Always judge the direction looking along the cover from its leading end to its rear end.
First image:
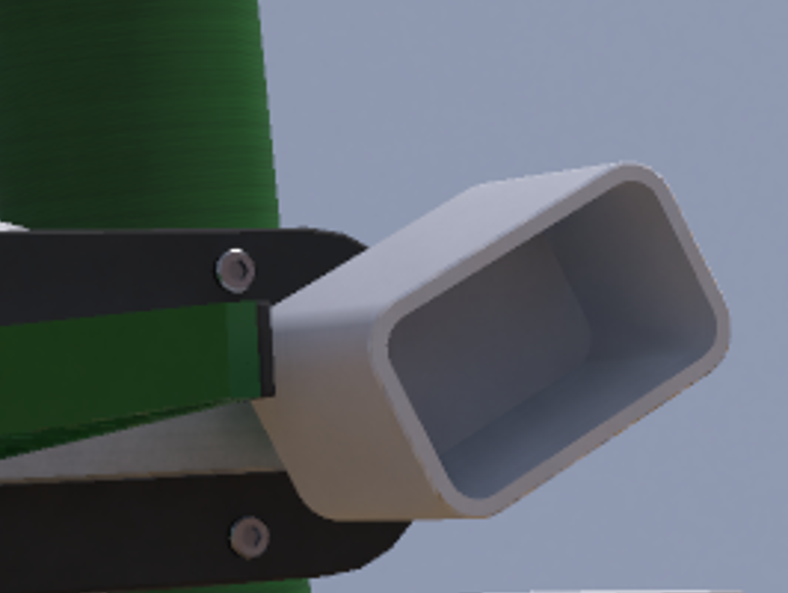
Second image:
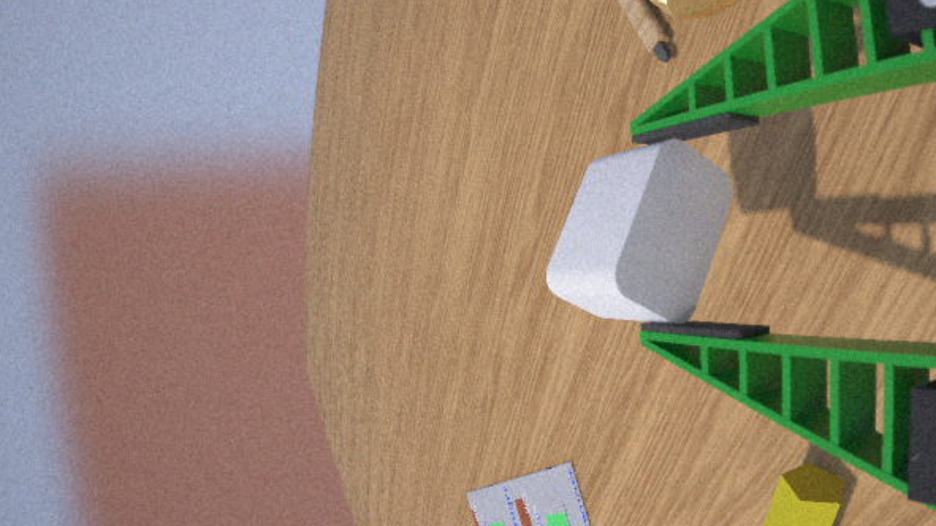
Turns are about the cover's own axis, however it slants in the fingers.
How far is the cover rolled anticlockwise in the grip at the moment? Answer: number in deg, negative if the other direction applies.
28
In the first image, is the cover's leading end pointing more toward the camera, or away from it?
toward
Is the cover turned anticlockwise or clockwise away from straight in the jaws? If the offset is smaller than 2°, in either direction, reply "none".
anticlockwise
